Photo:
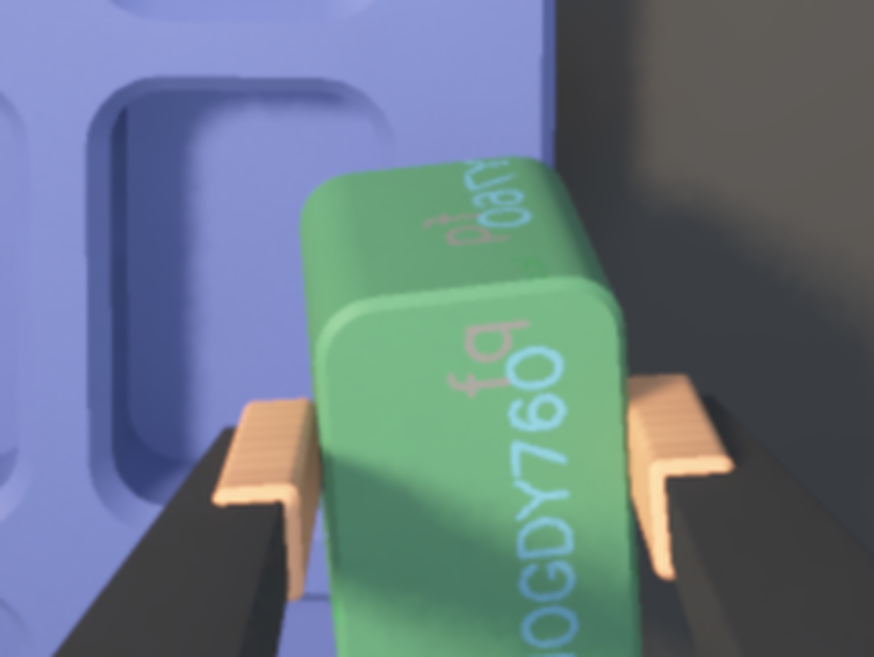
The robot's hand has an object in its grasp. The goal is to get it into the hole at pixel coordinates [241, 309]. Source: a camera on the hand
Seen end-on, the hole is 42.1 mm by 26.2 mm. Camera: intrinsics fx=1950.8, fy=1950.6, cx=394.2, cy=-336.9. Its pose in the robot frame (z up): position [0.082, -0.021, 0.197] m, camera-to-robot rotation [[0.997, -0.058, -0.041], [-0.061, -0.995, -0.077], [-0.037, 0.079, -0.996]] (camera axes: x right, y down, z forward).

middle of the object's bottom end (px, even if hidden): (444, 367)
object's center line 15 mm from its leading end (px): (465, 455)
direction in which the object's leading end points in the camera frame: [-0.10, -0.15, 0.98]
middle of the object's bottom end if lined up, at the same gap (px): (233, 339)
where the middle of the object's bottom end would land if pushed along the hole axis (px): (444, 337)

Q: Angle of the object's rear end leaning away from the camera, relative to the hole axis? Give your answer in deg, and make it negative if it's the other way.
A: 3

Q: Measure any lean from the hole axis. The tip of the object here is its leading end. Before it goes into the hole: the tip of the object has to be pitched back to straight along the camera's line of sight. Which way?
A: Away from the lens

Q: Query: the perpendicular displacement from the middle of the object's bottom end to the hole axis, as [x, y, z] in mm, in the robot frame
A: [-19.5, 3.6, 0.0]

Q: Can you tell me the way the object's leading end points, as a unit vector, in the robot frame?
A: [-0.13, 0.08, -0.99]

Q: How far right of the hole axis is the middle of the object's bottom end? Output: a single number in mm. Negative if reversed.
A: 19.9

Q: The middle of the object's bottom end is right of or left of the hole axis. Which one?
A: right

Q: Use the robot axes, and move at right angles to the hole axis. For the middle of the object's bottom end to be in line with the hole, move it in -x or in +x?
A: -x

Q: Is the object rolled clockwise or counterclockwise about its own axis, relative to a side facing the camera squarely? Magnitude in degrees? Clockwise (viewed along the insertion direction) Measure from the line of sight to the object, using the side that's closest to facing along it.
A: 9° clockwise

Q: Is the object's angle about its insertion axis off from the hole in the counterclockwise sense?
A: Yes.

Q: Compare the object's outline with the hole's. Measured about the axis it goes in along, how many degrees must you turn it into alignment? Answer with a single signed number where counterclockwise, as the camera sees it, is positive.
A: -4 degrees

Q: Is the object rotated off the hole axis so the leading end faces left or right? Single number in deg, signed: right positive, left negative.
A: -8
